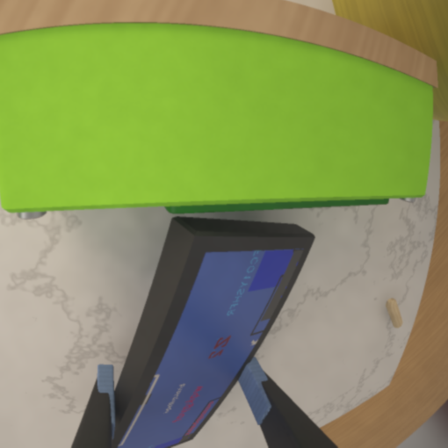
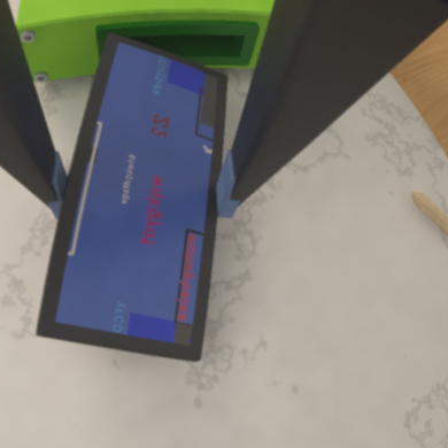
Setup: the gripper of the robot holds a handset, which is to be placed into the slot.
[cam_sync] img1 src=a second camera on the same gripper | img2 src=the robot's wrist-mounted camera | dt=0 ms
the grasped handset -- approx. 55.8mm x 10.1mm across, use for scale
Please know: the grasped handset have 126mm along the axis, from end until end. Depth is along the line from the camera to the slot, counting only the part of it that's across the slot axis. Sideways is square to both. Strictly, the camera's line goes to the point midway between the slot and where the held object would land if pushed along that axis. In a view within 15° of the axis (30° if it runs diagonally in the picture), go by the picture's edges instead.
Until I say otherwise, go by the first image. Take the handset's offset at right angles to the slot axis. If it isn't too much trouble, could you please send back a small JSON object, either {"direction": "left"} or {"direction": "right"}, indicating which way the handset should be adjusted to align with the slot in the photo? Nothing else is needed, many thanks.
{"direction": "right"}

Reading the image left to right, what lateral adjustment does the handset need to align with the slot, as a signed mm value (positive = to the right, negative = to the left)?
+5 mm

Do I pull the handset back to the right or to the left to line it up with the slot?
right

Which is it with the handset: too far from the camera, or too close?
Too close to the camera, 4 mm.

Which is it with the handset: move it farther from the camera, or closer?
Move it farther from the camera, 4 mm.

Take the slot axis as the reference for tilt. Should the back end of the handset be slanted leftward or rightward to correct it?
It should be slanted rightward.
